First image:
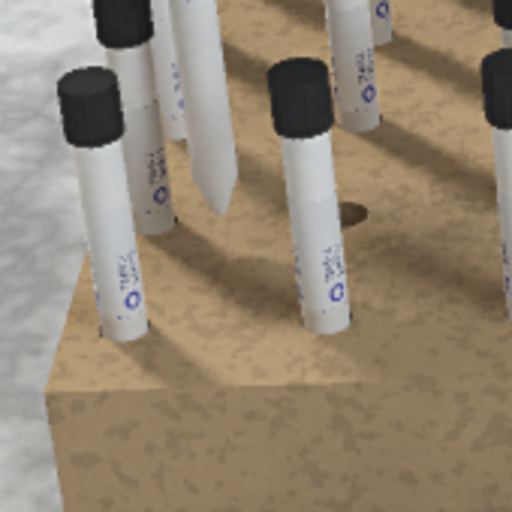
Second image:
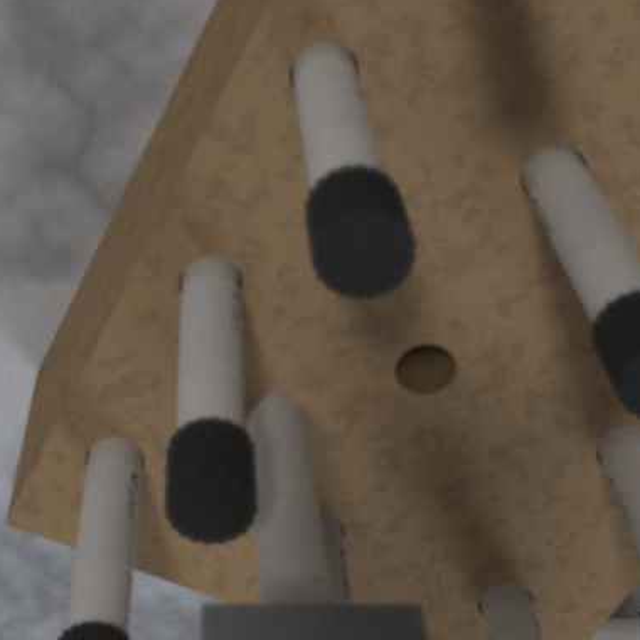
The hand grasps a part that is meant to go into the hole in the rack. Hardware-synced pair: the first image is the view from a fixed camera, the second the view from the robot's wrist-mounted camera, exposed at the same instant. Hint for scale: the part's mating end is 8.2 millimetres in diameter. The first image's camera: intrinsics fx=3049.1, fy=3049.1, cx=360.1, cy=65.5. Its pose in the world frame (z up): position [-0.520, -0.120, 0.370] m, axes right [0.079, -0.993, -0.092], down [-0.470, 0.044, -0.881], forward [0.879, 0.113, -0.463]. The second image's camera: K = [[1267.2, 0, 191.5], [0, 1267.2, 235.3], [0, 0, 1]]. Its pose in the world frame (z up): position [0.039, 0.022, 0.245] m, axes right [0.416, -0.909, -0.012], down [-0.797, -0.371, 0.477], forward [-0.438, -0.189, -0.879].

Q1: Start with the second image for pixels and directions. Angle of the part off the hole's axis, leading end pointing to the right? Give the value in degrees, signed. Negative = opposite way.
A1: -1.3

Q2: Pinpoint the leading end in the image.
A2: (273, 396)

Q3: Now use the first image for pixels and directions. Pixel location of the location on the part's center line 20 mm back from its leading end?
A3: (206, 112)

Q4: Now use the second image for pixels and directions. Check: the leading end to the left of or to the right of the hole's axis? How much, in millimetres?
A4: Left, 22.4 mm

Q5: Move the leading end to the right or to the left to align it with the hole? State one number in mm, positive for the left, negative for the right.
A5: -22.4

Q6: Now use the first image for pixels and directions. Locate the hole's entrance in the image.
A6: (343, 214)

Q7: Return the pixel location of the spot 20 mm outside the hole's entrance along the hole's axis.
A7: (333, 118)

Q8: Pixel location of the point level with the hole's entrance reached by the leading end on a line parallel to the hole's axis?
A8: (224, 246)

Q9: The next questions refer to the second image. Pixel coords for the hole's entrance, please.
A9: (425, 369)

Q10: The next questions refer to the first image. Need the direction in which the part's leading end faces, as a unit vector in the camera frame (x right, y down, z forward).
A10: [0.10, 0.90, 0.41]

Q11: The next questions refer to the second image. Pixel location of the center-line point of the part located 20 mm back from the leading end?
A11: (282, 480)

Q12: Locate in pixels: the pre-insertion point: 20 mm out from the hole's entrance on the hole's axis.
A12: (448, 454)

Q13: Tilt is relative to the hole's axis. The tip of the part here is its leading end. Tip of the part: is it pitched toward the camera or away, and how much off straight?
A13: Away, 2.8°

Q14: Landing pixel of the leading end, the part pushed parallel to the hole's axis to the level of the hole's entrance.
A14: (271, 368)

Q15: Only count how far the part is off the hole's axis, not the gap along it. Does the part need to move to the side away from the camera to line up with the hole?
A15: Yes

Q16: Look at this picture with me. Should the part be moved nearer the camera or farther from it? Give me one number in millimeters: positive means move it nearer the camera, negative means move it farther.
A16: -4.5 mm

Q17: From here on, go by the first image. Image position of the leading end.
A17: (220, 213)

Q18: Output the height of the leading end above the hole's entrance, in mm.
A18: 7.0 mm

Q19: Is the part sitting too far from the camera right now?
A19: No

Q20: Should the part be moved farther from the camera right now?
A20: Yes
